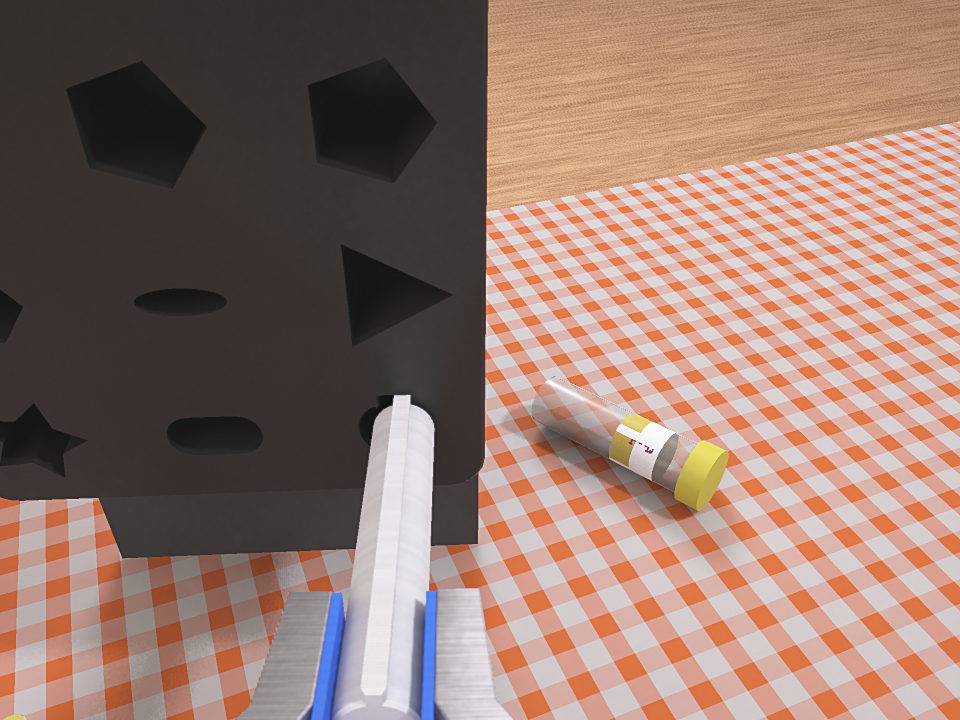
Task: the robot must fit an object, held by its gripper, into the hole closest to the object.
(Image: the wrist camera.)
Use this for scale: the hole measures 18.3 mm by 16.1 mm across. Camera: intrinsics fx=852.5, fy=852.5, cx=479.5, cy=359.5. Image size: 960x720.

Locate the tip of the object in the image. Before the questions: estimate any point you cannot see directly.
(404, 427)
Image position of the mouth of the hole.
(393, 429)
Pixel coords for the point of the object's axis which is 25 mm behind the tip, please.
(398, 495)
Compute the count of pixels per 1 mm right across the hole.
4.3
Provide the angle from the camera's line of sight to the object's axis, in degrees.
34.1 deg
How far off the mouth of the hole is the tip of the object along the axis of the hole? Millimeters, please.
1.5 mm
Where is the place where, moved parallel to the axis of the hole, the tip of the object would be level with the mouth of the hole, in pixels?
(404, 423)
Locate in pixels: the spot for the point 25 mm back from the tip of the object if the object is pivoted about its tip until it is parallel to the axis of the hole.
(402, 508)
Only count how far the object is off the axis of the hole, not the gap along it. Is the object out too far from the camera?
No
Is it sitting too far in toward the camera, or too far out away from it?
Too far in toward the camera
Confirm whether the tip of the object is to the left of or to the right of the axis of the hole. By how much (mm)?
right, 2.5 mm
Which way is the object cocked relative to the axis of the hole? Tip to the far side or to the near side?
far side
